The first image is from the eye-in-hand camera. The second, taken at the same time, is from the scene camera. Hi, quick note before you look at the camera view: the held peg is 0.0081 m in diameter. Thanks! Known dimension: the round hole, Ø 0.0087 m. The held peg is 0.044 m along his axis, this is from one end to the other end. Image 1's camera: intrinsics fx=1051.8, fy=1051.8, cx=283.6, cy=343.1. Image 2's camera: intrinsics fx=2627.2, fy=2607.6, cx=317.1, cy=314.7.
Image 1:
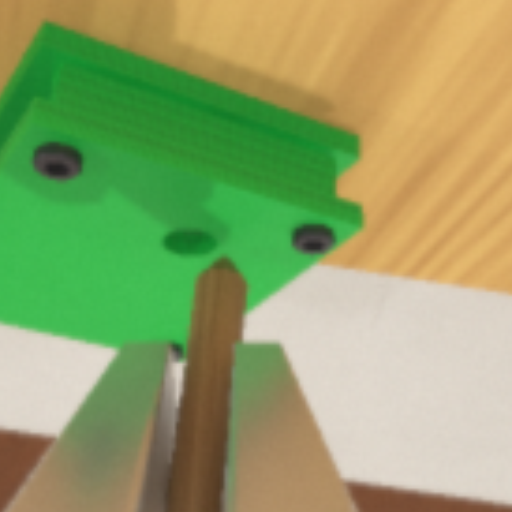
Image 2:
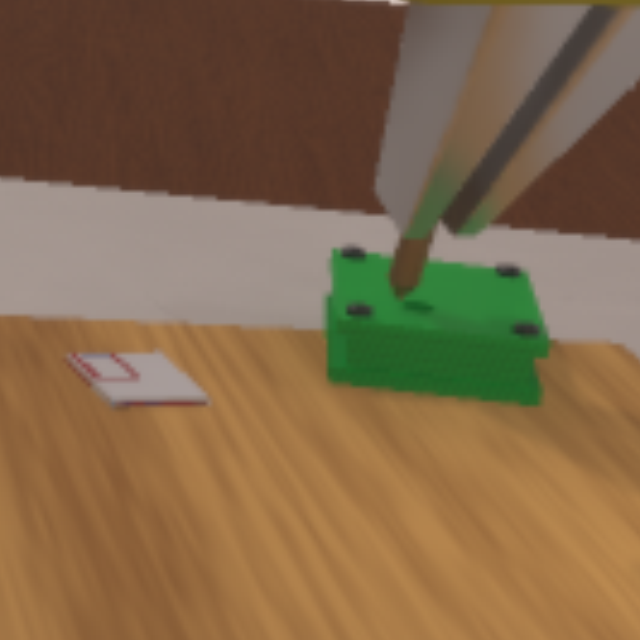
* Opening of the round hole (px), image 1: x=190, y=243
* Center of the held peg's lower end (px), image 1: x=224, y=259
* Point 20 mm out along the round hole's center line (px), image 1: x=185, y=362
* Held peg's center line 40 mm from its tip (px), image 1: x=196, y=497
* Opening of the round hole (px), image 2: x=417, y=306
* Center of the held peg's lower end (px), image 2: x=398, y=298
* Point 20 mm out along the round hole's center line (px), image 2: x=428, y=229
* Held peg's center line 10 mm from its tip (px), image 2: x=409, y=261
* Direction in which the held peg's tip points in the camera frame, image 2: [-0.26, 0.89, 0.37]
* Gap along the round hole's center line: 2 mm
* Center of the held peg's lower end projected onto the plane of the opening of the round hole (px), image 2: x=397, y=306
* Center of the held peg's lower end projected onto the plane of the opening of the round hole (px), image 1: x=225, y=246
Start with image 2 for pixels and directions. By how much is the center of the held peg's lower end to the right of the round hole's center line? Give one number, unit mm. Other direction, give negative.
-5
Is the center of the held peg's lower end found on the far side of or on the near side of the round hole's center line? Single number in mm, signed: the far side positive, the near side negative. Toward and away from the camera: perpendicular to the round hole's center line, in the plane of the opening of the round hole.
-2
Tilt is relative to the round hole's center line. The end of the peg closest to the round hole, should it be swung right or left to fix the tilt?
It should be swung right.
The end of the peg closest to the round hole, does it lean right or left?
It leans left.
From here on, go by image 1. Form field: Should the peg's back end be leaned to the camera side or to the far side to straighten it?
The back end should be leaned 8° to the far side.
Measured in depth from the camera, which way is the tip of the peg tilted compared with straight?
Away from the camera
